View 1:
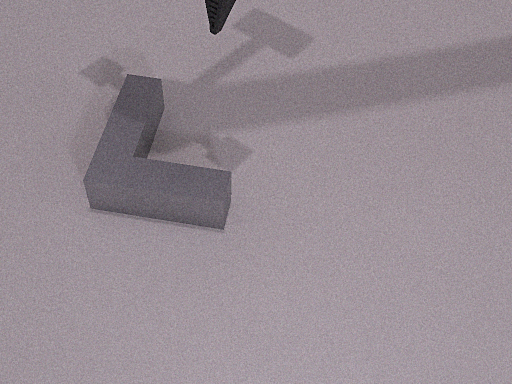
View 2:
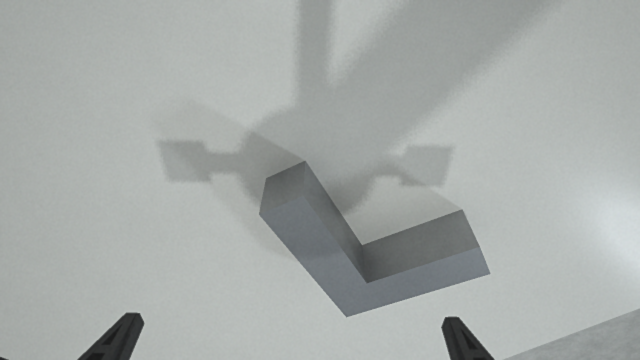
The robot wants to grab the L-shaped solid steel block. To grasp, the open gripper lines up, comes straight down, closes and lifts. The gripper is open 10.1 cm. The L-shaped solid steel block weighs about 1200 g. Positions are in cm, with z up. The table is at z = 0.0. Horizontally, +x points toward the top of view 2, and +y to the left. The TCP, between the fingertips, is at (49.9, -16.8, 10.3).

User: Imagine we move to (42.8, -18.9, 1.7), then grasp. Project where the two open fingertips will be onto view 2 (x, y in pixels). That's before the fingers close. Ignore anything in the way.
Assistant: (259, 260) and (416, 262)

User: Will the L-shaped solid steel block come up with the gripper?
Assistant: No

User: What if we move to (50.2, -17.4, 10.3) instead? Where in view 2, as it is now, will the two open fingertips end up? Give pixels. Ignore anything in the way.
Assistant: (159, 312) and (464, 316)

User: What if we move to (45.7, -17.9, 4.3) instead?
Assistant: (228, 261) and (416, 264)

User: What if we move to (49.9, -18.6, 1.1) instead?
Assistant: (242, 163) and (430, 167)

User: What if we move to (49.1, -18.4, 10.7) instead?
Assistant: (192, 340) and (487, 344)

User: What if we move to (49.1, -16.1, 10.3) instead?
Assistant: (130, 331) and (419, 334)

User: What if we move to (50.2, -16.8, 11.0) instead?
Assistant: (131, 331) and (450, 335)
